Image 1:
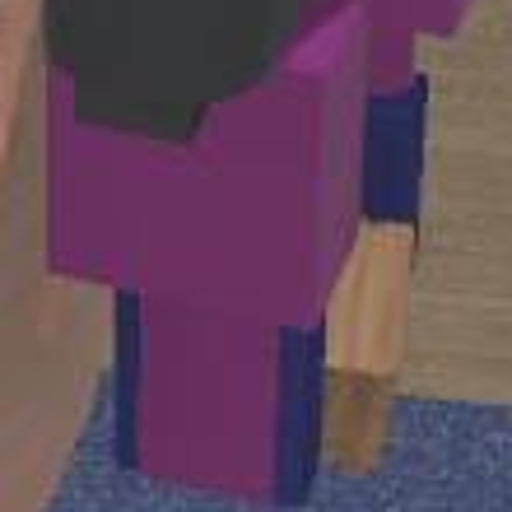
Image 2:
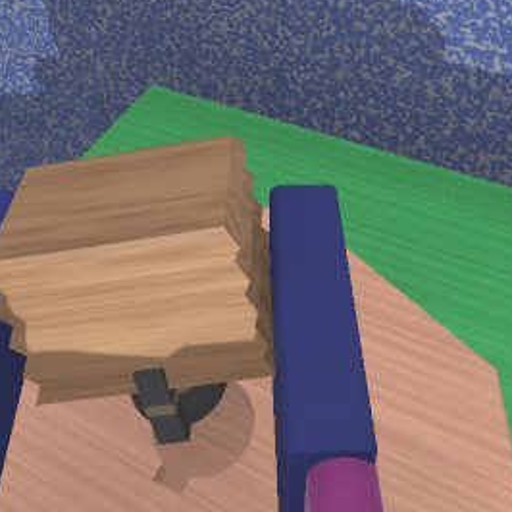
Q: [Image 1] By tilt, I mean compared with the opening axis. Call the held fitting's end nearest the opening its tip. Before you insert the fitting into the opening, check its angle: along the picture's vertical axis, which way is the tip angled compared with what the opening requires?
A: Down
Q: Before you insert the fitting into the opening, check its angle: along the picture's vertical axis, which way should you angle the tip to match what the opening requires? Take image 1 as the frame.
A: Up
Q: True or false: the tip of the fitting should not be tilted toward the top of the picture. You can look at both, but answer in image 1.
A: False
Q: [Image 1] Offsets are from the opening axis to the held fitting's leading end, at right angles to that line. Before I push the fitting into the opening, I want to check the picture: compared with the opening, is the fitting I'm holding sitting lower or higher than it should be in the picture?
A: higher
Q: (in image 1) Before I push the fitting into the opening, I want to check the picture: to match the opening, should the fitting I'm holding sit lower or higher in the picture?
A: lower
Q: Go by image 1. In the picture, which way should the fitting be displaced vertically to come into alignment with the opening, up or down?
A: Down
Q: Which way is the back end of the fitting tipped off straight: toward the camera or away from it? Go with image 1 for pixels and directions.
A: The back end is tipped away from the camera.
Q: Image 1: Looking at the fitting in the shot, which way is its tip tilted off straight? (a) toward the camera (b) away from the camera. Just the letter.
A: a
